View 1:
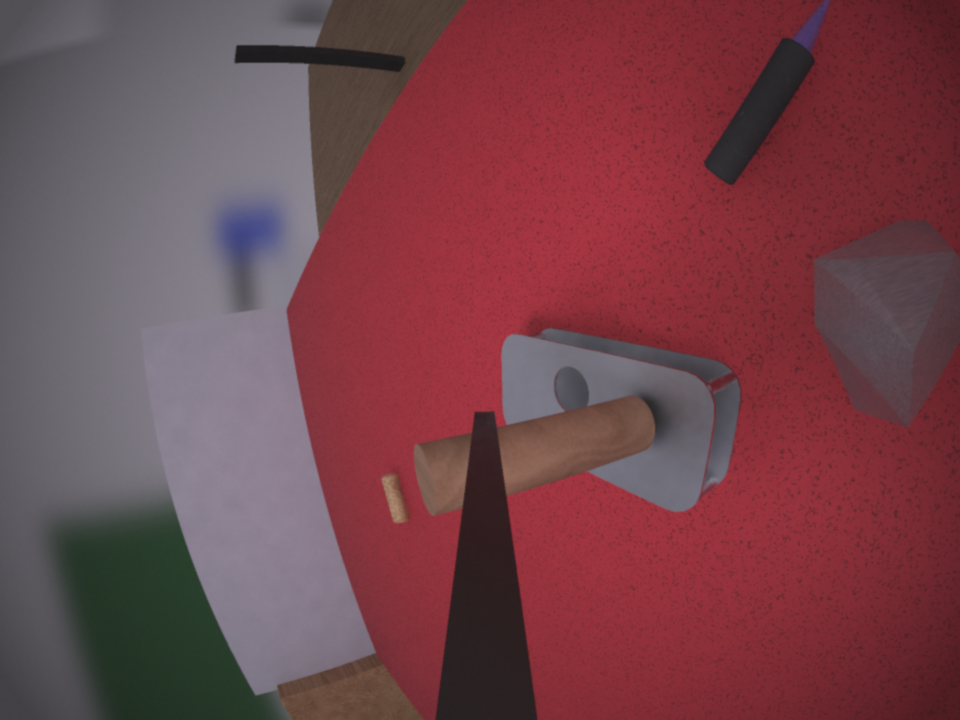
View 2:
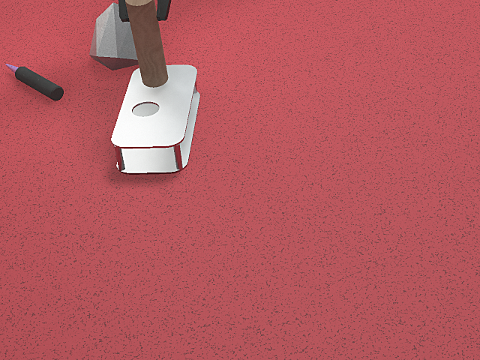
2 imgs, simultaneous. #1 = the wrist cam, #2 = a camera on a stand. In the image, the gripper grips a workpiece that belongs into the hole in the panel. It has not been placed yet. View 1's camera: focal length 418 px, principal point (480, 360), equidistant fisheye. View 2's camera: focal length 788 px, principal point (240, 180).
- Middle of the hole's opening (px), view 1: (570, 390)
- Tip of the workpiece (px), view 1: (634, 423)
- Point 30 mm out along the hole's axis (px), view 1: (518, 406)
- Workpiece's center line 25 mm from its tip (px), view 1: (582, 439)
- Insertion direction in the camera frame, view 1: [0.83, -0.16, 0.53]
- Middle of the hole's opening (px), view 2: (145, 109)
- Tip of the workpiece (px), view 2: (155, 78)
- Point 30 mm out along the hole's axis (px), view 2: (140, 76)
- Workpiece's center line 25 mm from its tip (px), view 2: (150, 55)
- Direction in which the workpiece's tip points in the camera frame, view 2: [0.07, 0.66, 0.75]
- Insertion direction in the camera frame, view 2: [0.07, 0.79, 0.61]
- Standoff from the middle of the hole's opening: 4.7 mm
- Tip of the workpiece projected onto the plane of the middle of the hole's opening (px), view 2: (155, 83)
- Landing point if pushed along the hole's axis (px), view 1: (641, 420)
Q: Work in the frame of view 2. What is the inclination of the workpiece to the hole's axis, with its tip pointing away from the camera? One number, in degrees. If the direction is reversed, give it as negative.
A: 10
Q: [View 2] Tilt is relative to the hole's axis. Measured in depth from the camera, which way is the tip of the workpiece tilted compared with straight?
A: Away from the camera
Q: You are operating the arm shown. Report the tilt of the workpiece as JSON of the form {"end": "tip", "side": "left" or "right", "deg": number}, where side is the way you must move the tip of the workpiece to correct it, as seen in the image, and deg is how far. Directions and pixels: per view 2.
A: {"end": "tip", "side": "left", "deg": 2}
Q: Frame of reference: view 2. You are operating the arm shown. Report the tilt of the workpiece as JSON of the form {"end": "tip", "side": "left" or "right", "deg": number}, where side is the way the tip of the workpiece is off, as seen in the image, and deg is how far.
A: {"end": "tip", "side": "right", "deg": 2}
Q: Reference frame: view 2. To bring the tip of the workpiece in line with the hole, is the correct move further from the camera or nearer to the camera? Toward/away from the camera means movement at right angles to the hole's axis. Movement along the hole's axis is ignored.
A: Nearer
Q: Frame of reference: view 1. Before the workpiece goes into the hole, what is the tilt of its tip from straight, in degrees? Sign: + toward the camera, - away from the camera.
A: +9°
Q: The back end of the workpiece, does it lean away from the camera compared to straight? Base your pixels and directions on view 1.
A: Yes
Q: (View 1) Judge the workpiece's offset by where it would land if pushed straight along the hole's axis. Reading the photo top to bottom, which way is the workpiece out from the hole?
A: Toward the bottom
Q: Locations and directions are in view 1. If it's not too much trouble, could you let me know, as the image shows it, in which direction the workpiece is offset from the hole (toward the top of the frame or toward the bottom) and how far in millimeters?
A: Toward the bottom of the frame, 22.0 mm
